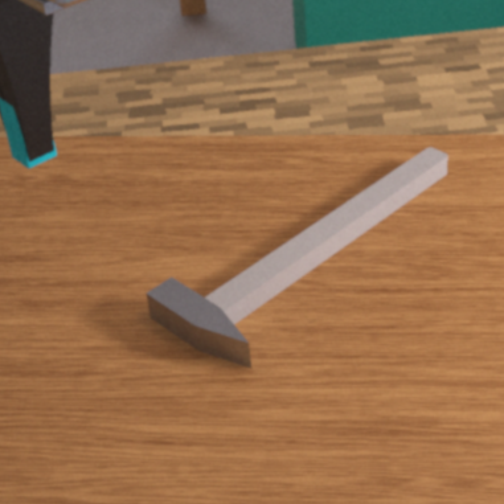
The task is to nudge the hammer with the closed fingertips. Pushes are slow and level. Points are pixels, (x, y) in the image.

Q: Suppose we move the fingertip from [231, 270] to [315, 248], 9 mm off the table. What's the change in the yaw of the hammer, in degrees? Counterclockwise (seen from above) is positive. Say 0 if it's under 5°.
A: -12

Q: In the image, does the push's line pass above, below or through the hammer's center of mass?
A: Above it

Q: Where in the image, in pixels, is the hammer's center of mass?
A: [219, 304]

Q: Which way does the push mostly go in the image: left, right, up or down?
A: right
